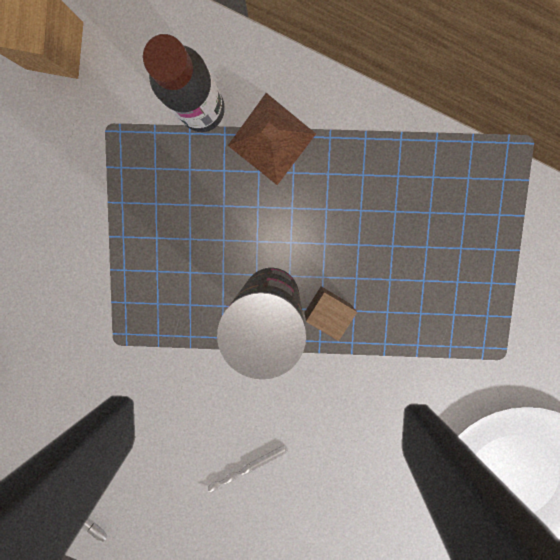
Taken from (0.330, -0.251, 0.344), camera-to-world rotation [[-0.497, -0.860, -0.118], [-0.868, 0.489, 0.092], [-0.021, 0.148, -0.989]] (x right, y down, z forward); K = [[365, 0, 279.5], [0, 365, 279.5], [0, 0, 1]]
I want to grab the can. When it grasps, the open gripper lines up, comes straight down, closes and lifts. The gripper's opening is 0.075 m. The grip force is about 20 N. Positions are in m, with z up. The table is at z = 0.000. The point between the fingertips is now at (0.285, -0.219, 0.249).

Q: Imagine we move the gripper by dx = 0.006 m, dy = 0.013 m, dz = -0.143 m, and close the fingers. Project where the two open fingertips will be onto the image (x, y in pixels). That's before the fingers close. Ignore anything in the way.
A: (202, 309) and (314, 311)

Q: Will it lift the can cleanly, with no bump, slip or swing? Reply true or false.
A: true
